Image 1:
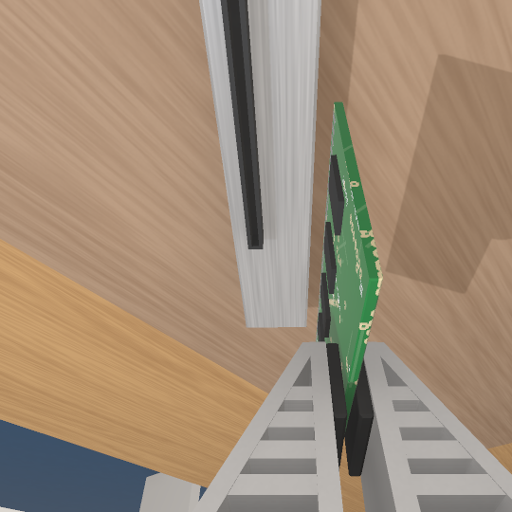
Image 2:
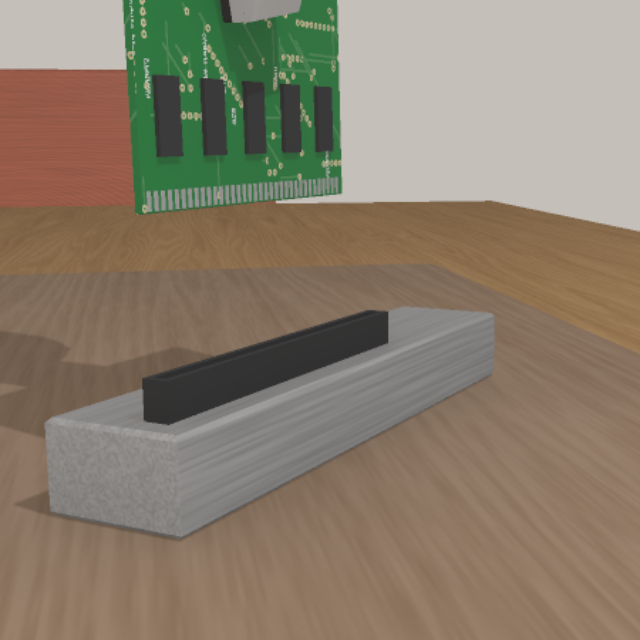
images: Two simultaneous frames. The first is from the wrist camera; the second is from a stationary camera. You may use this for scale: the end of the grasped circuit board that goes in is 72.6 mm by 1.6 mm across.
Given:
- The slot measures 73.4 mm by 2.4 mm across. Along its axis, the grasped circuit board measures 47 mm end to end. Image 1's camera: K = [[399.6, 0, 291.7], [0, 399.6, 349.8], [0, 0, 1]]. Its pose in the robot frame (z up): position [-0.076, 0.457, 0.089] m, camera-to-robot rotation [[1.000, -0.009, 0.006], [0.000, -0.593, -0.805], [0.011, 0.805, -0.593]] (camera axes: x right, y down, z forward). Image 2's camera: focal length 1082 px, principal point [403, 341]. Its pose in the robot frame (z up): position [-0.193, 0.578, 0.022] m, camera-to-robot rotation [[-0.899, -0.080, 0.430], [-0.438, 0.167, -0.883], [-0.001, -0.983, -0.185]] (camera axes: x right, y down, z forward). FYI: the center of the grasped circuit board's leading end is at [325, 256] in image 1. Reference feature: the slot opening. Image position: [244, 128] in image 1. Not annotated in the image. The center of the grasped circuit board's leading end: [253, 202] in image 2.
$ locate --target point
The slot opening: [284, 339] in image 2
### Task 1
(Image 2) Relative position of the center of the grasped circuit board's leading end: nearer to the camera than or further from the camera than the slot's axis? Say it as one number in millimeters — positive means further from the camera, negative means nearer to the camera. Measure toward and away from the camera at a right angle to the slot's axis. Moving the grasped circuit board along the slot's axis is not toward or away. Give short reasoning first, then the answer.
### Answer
Image 2: leading end at [253, 202], slot at [284, 339]
Image 1: leading end at [325, 256], slot at [244, 128]
Let g be the gap along the axis, d the offset away from image 2's camera, and s the offset to the right in image 2
s ≈ -5.5 mm
In image 2 it looks 28.5 mm out along the axis: 0.98 g + 0.18 d = 28.5
In image 1 it looks 24.3 mm across the axis (right is positive): 0.72 d - 0.7 s = 24.3
Solving: g = 23.9 mm, d = 28.4 mm
Final answer: 28.4
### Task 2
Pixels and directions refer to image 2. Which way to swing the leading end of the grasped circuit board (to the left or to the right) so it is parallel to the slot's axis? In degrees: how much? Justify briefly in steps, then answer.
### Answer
Leading end at [253, 202]
30 mm back along its center line: [247, 53]
If it were straight, that would be at [249, 53]
The difference has a component of 1.9 px to the left
At about 4.99 px/mm, that's 1.9 / 4.99 = 0.4 mm
Its rear end leans asin(0.4 / 30) = 1° that way, so its leading end points to the right
Final answer: left, 1 deg
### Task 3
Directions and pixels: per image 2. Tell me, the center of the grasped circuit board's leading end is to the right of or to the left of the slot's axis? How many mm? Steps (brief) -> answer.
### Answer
Leading end at [253, 202], slot at [284, 339]
Gap along the axis ≈ 23.7 mm
Pushed straight in, it lands at [256, 315]
Its miss has a component of 27.7 px to the left
Scale that way ≈ 5.06 px/mm
Offset = 27.7 / 5.06 = 5.5 mm
Final answer: left, 5.5 mm
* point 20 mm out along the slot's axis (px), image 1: [239, 171]
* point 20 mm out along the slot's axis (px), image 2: [282, 232]
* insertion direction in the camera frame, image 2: [0.00, 0.98, 0.19]
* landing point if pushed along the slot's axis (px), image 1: [320, 202]
